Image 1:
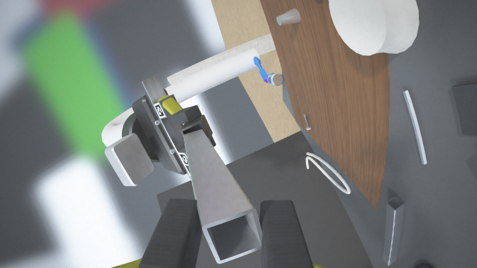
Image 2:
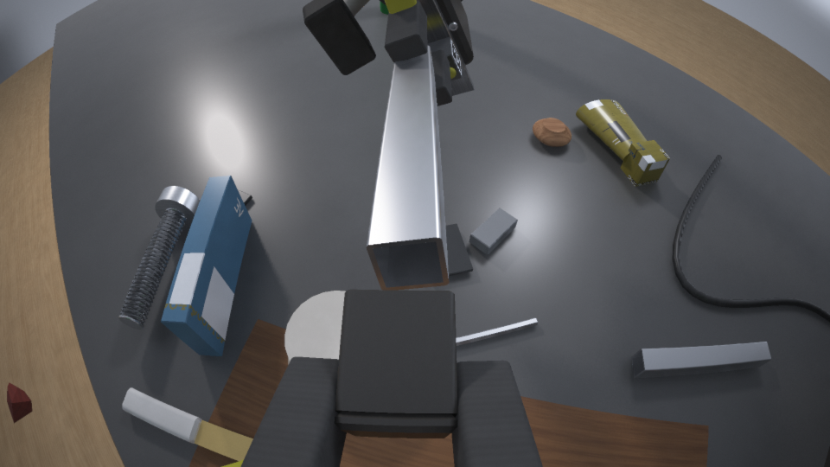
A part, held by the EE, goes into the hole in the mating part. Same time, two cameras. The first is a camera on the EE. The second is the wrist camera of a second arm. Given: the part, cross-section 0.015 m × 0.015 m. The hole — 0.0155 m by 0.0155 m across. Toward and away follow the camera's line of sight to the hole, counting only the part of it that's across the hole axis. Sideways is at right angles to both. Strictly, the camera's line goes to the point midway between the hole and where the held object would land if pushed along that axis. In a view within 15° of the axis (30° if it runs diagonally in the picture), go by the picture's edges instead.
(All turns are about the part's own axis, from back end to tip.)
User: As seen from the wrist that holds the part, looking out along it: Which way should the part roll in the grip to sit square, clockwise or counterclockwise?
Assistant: Clockwise

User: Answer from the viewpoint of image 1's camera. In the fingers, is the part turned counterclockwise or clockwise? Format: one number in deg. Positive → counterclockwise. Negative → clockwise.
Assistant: 15

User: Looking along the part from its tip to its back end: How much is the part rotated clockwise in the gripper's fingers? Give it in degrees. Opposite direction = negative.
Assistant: 15

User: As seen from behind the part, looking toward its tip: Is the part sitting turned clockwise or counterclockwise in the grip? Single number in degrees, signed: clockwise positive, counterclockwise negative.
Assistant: -15
